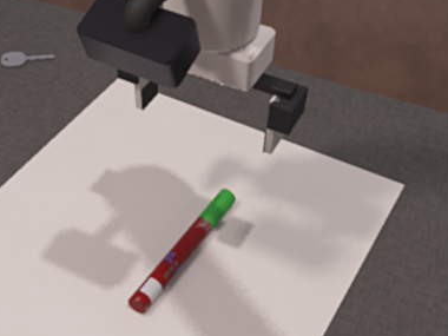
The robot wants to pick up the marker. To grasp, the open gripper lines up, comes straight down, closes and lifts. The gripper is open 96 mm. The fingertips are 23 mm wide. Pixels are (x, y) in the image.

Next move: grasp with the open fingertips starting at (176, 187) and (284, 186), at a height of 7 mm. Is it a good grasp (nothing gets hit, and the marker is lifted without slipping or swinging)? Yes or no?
No
